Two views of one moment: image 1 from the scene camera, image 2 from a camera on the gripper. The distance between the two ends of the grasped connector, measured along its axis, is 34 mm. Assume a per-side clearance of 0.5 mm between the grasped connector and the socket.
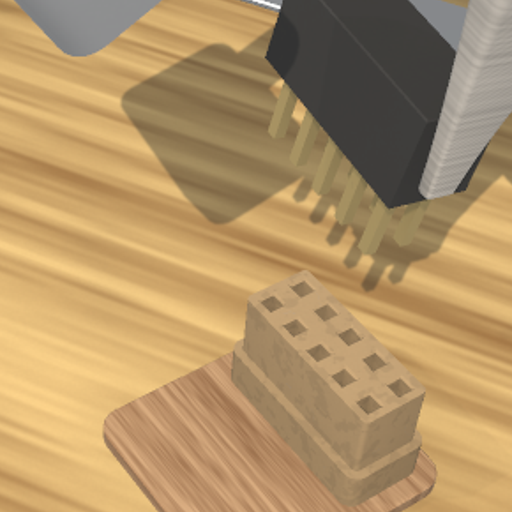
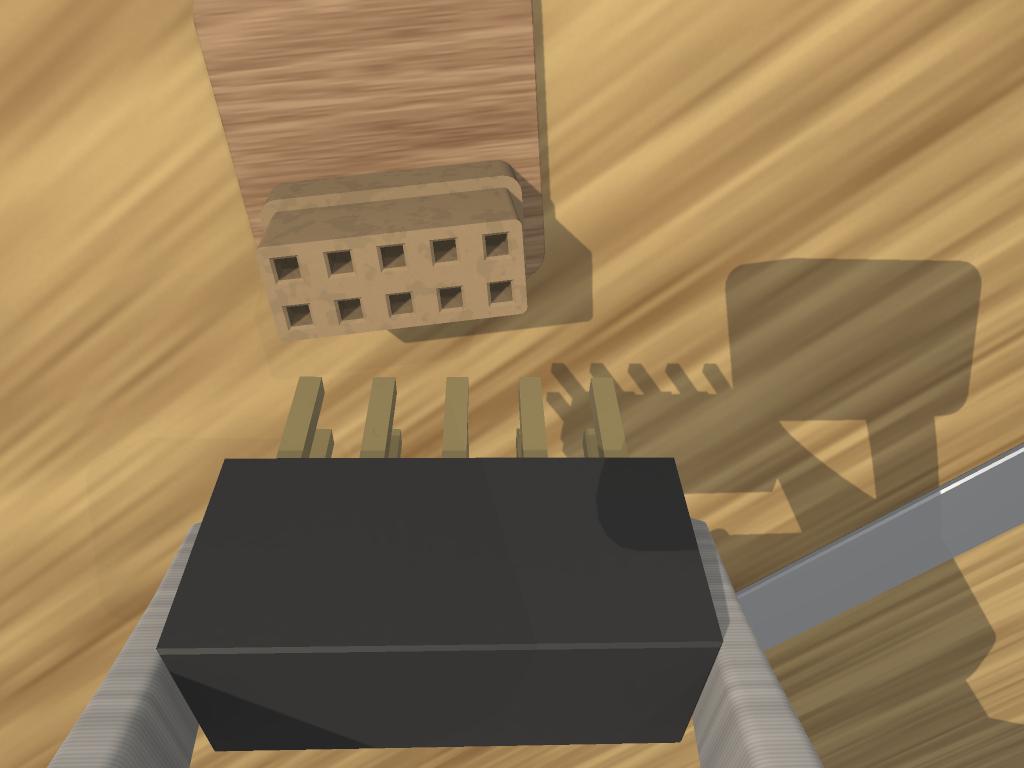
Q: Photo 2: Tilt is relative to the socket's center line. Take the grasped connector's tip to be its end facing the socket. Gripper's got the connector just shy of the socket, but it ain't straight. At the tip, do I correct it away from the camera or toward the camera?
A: Away

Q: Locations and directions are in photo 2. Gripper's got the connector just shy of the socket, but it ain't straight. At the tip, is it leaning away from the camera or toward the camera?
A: Toward

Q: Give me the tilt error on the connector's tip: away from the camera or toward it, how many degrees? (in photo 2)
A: Toward the camera, 9.2°

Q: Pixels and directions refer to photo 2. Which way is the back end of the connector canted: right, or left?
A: It's canted left.

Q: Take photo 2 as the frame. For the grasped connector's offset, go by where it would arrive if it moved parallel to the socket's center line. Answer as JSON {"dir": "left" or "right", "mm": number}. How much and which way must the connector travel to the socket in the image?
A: {"dir": "left", "mm": 7.6}

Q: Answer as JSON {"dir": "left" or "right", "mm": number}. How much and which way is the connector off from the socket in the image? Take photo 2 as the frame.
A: {"dir": "right", "mm": 7.6}

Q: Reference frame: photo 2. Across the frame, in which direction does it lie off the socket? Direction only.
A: right

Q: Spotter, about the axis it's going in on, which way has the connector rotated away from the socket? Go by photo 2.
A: Clockwise

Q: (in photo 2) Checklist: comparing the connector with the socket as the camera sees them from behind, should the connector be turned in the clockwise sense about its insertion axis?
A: No

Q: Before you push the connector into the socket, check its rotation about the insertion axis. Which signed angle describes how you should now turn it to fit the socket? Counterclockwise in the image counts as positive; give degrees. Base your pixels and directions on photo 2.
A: +5.2°
